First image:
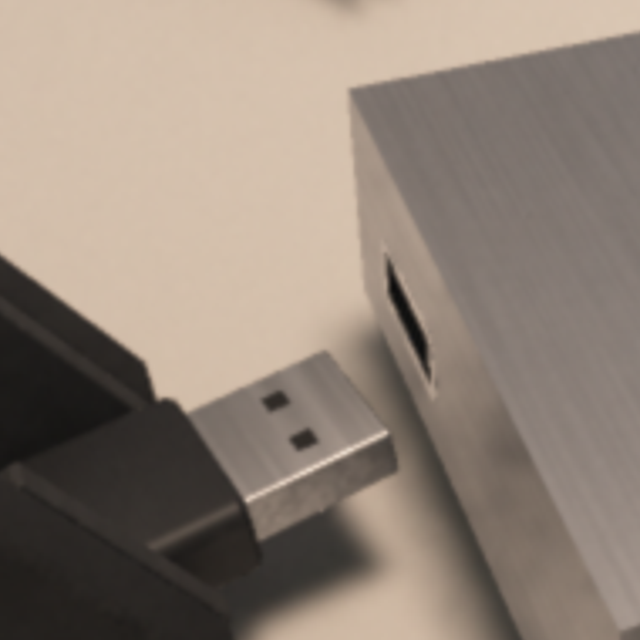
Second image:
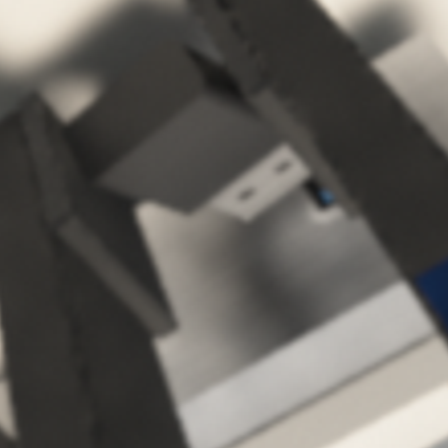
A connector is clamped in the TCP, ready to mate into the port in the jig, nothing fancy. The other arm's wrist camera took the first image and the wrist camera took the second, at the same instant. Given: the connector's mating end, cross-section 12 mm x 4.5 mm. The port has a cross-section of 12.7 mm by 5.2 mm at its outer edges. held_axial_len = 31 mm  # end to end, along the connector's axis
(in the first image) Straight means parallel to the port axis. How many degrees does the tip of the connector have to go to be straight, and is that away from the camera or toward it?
4°, toward the camera
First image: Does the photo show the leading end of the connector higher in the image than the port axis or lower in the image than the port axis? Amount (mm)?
6.3 mm lower
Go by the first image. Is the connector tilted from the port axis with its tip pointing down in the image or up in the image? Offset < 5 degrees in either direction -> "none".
up
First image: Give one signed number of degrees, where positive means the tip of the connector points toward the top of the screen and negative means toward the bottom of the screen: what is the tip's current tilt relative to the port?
11
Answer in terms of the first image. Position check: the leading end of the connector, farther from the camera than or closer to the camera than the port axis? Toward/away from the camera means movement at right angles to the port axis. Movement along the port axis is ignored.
closer
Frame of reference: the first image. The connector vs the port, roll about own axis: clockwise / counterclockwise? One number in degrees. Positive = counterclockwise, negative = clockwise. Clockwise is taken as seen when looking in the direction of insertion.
+2
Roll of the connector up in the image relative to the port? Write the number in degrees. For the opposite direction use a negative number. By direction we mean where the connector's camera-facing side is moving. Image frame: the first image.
+2
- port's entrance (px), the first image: (408, 317)
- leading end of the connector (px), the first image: (362, 409)
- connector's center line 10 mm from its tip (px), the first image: (242, 466)
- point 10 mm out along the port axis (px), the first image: (285, 347)
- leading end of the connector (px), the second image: (278, 174)
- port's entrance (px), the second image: (354, 166)
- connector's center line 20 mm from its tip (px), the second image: (187, 135)
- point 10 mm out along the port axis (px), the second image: (334, 146)
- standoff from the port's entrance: 5.9 mm
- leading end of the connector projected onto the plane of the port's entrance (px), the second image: (291, 184)
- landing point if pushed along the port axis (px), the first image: (434, 389)
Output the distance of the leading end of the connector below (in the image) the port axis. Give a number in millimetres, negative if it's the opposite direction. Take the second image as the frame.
+1.1
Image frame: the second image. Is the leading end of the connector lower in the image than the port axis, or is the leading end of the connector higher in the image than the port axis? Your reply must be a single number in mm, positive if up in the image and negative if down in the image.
-1.1
